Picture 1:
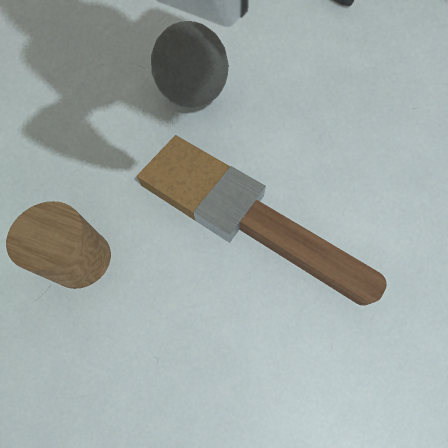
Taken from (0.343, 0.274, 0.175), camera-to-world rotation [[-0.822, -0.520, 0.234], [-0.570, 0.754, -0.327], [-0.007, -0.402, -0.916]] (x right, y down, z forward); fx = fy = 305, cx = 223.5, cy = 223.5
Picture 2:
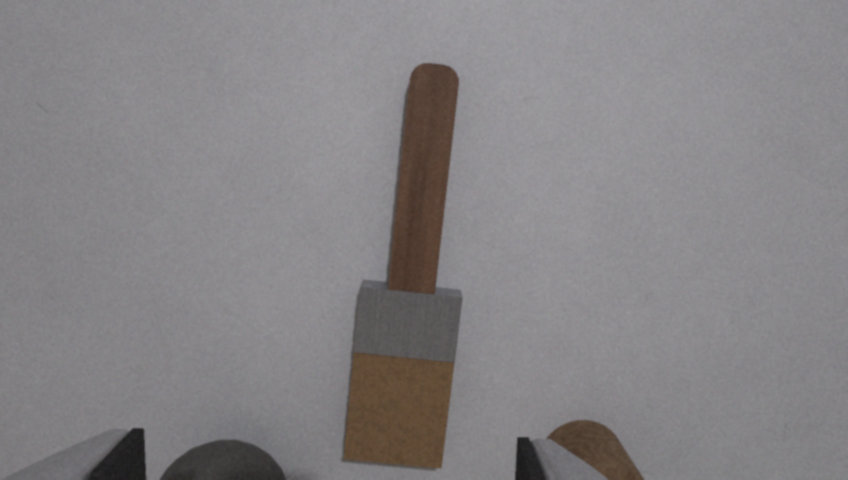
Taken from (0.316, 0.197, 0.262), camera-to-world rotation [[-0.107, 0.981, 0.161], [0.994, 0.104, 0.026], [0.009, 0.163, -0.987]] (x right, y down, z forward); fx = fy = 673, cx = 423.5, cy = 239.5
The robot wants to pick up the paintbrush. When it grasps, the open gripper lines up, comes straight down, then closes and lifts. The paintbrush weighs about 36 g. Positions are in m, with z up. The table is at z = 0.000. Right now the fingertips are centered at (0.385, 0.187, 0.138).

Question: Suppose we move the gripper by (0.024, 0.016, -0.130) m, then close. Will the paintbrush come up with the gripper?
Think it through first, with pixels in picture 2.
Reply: Open fingertips: (315, 364) and (499, 368)
Their height above the table: 0.008 m
Way in: clear.
The fingers overlap it by 0.005 m from their tips.
Width at the pads: 0.039 m
Once gripped, the pads press on it head-on.
Weight: about 36 g
Center of mass: (410, 299), 0.025 m horizontally from the middle of where it's gripped
The pads can hold that.
Answer: Yes

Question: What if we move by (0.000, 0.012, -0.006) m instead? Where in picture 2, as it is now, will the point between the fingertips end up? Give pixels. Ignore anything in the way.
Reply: (393, 461)

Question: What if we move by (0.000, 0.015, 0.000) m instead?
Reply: (405, 478)

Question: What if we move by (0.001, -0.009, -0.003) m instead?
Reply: (290, 462)

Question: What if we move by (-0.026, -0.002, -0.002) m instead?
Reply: (335, 344)

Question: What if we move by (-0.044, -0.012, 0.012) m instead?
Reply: (272, 260)

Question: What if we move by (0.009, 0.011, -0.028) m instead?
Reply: (389, 451)

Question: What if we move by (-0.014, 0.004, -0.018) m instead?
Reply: (363, 371)
